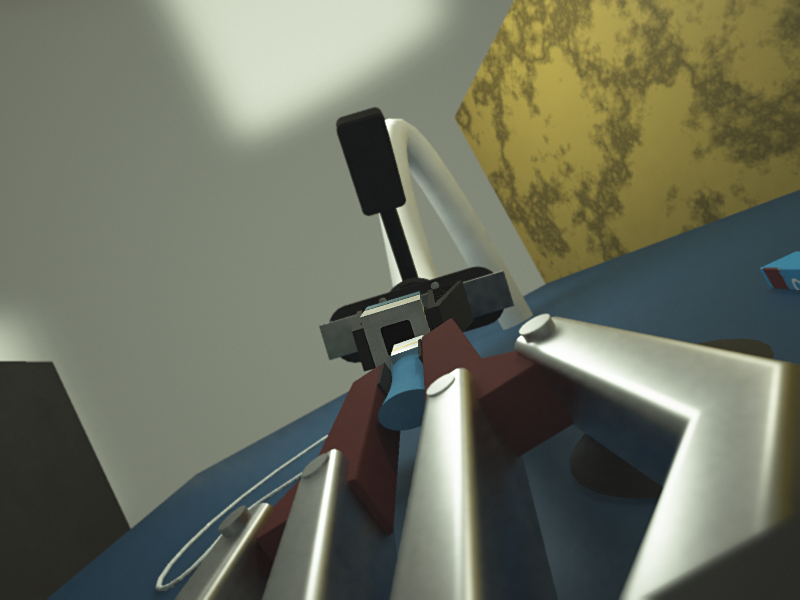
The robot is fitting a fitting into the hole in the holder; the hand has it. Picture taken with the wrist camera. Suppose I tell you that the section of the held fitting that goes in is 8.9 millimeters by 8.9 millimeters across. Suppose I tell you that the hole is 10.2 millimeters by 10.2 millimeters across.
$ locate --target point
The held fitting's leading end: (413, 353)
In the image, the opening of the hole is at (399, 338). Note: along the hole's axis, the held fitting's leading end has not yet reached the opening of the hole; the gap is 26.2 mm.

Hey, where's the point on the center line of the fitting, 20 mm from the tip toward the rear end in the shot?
(412, 372)

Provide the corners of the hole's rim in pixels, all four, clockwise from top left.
(380, 328), (409, 319), (417, 348), (389, 356)

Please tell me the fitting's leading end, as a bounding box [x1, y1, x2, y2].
[396, 336, 431, 371]

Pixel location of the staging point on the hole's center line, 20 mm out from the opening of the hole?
(396, 353)

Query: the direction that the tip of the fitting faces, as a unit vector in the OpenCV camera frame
[0.05, -0.09, 0.99]

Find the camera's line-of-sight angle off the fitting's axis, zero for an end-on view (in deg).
13

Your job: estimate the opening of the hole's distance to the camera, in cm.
15.5 cm

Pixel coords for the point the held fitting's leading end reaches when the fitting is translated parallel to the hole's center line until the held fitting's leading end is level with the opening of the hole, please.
(414, 333)

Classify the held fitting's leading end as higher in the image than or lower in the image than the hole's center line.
Higher

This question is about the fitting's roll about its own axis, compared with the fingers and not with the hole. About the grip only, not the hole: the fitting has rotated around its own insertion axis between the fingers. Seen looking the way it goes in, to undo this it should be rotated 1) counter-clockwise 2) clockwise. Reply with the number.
1

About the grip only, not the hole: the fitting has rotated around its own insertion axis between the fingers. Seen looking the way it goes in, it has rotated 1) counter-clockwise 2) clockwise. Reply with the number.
2

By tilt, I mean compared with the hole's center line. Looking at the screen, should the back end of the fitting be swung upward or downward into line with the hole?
downward

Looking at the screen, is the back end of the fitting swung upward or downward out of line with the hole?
upward

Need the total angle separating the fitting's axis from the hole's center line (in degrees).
2

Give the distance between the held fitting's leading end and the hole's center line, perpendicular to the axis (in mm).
5
